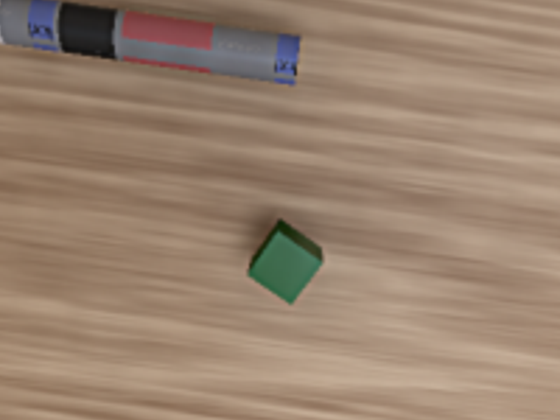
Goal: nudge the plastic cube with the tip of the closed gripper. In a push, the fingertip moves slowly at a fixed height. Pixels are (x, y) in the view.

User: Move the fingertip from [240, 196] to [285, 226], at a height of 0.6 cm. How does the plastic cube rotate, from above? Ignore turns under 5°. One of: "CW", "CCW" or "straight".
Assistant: CW
